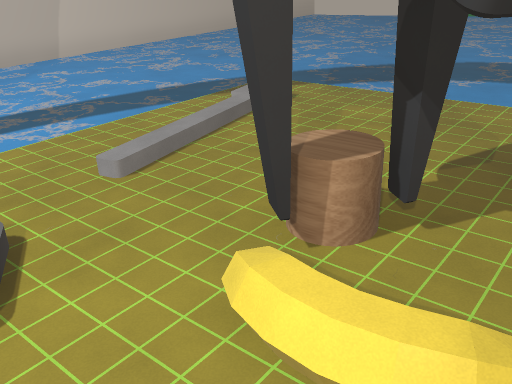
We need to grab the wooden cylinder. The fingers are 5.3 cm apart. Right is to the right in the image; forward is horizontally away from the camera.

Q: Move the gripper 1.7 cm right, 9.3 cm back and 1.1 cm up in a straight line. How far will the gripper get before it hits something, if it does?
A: About 4.8 cm
